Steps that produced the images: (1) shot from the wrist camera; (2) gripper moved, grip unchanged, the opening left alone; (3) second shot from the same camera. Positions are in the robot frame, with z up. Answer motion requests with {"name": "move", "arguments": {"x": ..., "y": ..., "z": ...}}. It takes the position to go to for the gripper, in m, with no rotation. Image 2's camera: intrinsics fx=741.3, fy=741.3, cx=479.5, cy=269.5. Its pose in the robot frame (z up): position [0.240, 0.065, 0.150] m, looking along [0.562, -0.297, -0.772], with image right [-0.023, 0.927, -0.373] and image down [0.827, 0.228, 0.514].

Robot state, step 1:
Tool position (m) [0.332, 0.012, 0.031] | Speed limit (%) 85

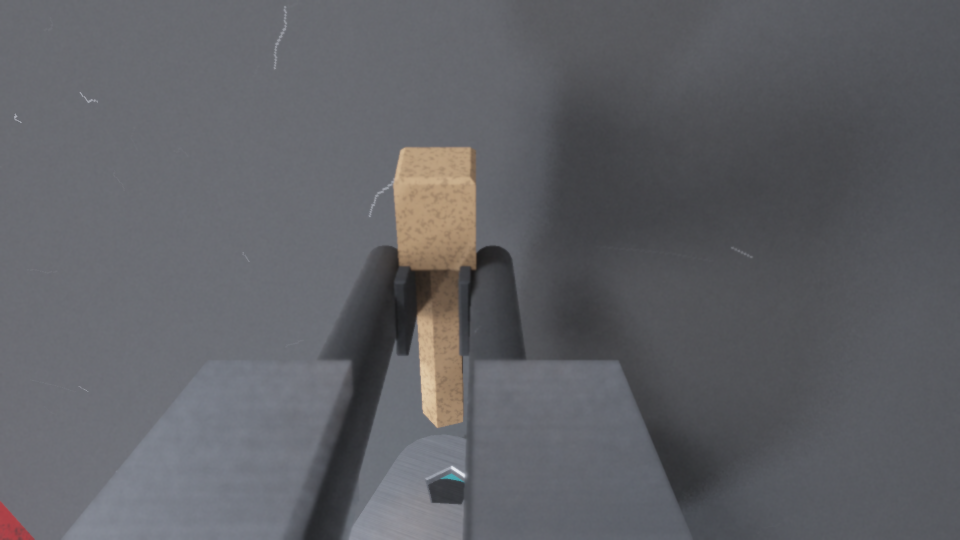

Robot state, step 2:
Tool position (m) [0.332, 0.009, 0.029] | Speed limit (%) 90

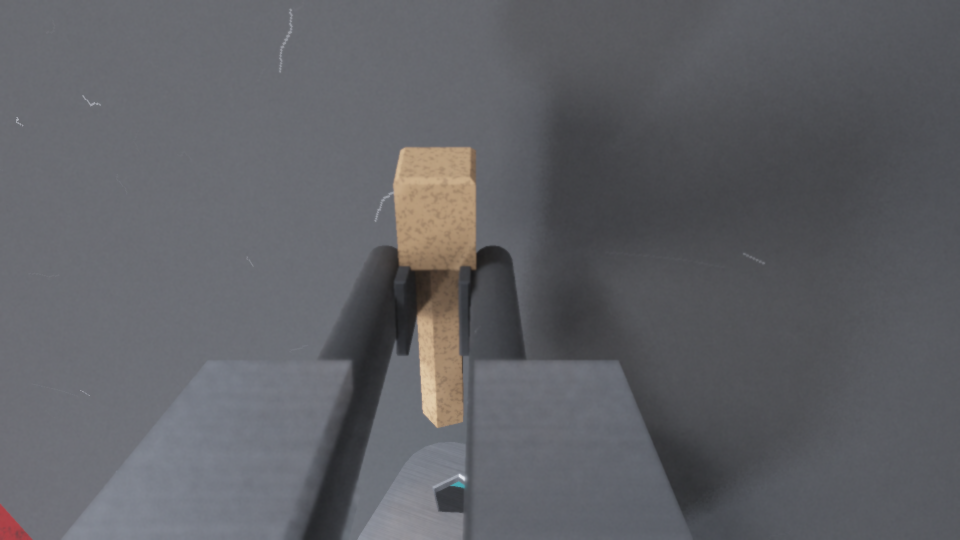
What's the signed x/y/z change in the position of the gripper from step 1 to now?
[0.000, -0.003, -0.002]
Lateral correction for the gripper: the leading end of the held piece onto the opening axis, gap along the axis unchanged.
{"name": "move", "arguments": {"x": 0.332, "y": 0.016, "z": 0.038}}
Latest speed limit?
90%
